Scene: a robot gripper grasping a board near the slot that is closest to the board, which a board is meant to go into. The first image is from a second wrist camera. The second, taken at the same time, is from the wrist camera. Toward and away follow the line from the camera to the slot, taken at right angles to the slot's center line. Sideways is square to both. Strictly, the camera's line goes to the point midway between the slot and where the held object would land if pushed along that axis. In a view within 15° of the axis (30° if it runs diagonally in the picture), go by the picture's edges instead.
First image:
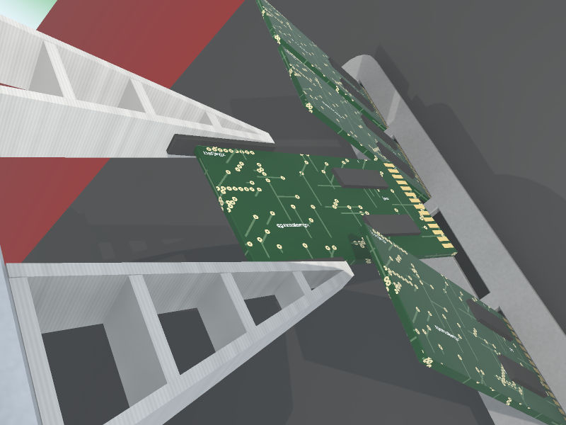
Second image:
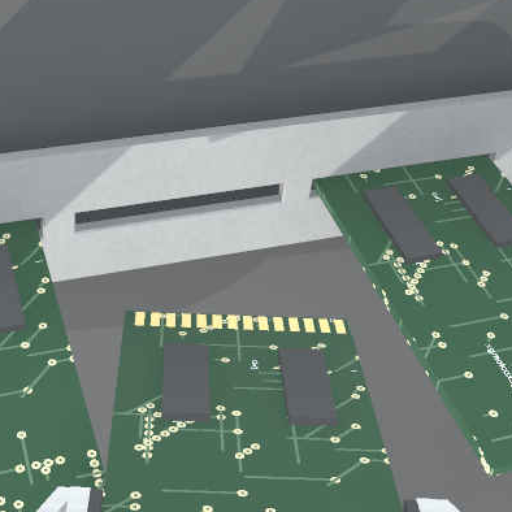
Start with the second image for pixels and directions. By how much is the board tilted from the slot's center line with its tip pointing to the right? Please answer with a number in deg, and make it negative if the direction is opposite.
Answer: 9

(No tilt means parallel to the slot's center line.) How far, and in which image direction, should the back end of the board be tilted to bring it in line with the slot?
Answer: 9° to the right

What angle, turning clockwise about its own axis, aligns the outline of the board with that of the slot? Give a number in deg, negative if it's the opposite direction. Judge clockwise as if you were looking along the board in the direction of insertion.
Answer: -2

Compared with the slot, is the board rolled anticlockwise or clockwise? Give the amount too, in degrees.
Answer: 2° clockwise

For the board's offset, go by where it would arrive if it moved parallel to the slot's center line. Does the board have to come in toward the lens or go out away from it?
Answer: in

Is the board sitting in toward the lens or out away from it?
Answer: out

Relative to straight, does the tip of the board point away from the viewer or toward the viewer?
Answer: away

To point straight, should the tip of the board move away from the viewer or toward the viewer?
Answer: toward

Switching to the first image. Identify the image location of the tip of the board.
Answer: (421, 206)

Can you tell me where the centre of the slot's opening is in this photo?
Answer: (456, 250)

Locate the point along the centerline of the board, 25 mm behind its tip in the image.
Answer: (350, 206)

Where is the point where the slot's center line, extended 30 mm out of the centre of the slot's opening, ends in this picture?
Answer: (390, 202)

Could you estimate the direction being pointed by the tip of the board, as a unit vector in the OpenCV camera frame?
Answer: [0.77, 0.00, 0.64]

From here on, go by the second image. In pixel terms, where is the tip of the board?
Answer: (236, 319)

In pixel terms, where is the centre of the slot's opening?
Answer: (182, 207)

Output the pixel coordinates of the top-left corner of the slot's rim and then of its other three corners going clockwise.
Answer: (75, 214), (285, 184), (282, 202), (75, 232)

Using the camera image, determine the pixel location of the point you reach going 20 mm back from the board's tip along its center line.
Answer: (243, 404)

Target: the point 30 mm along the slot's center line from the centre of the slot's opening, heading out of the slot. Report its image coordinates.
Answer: (251, 362)

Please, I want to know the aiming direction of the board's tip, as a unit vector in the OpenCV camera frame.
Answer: [-0.02, -0.31, 0.95]

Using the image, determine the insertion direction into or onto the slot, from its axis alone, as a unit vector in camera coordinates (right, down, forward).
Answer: [-0.30, -0.57, 0.76]

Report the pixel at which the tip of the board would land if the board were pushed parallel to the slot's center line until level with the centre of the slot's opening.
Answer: (193, 222)

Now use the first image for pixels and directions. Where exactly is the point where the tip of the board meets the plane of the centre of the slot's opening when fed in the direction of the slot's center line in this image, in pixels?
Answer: (462, 238)
